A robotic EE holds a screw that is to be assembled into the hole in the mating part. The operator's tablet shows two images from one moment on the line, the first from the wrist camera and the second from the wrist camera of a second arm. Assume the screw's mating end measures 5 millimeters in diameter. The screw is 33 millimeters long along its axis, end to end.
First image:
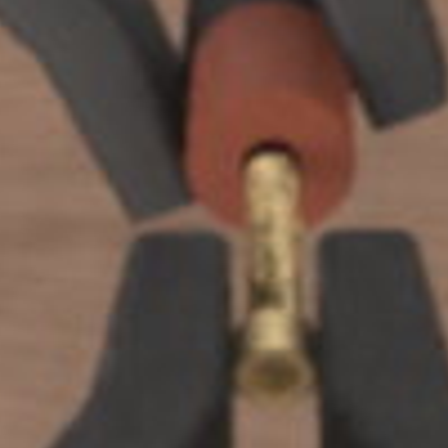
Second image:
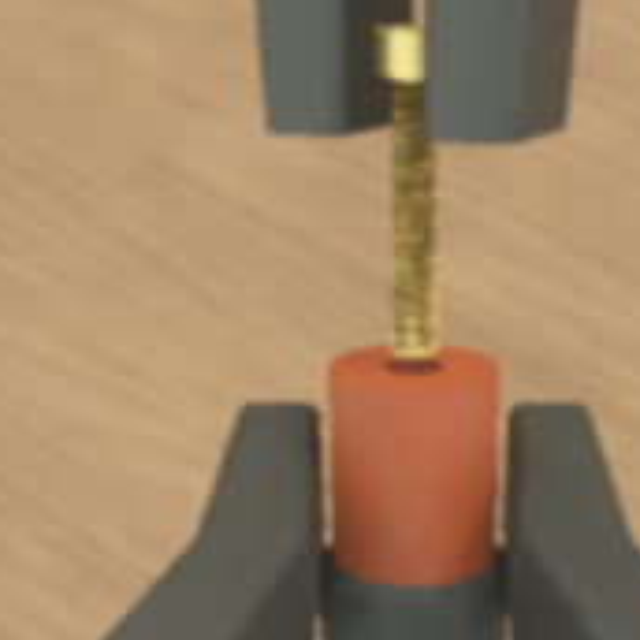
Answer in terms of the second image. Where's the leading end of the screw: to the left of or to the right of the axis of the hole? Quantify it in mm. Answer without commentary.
0.0 mm

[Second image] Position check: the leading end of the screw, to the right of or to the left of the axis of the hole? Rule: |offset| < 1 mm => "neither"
neither

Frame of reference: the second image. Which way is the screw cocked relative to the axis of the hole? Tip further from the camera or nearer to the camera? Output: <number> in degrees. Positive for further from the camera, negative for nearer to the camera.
0.0

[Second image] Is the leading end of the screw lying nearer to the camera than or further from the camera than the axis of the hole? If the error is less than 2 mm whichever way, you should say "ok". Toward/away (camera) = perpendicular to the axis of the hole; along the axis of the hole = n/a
ok
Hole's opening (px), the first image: (271, 165)
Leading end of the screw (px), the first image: (271, 173)
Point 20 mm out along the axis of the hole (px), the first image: (273, 278)
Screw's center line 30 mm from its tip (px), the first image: (274, 355)
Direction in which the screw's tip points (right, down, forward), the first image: [-0.02, -0.51, 0.86]
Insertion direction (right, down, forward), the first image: [-0.02, -0.51, 0.86]
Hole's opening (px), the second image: (414, 366)
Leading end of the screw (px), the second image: (414, 350)
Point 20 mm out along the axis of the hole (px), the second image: (414, 173)
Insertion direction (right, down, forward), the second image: [0.00, 0.97, 0.25]
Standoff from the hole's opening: 1.7 mm
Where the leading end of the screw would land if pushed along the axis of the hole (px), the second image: (414, 366)
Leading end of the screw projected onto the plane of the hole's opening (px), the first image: (271, 165)
